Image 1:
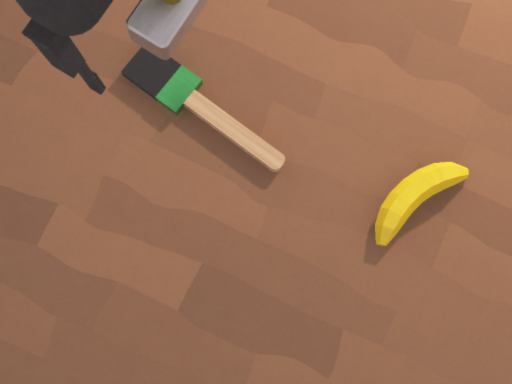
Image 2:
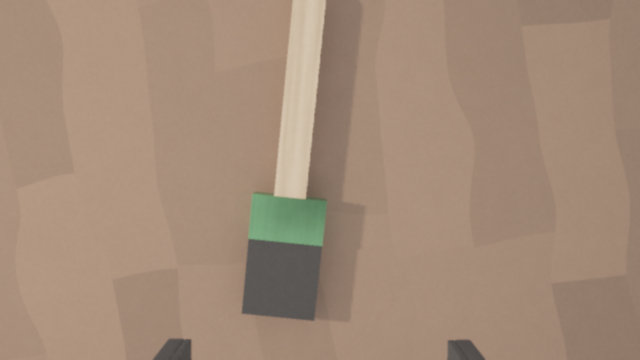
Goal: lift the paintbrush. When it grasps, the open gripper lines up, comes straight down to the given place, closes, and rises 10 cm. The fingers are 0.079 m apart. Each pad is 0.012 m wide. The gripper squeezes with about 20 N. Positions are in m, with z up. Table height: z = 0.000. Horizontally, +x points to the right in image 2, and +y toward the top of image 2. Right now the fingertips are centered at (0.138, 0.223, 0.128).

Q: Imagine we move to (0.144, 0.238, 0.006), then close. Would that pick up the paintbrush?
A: No

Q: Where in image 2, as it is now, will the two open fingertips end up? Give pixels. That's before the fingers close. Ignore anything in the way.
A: (262, 230) and (396, 231)

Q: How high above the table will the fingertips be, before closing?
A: 0.006 m

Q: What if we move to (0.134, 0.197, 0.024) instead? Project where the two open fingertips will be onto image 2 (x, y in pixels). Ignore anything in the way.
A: (240, 311) and (383, 312)

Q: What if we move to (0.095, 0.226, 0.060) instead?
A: (143, 279) and (313, 280)

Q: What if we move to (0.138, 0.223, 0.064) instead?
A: (233, 288) and (405, 289)

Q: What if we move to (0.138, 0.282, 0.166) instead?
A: (132, 176) and (506, 178)

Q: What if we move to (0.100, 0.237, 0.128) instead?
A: (69, 312) and (326, 313)
